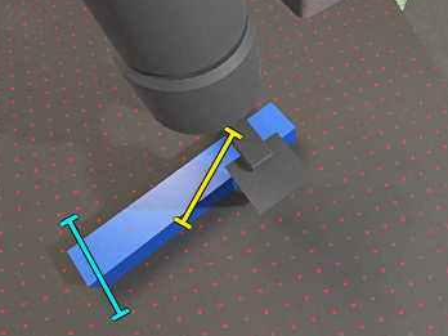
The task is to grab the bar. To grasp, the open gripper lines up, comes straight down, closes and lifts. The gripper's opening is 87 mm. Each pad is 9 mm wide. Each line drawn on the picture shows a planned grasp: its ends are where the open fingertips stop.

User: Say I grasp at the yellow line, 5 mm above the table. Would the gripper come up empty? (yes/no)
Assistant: yes
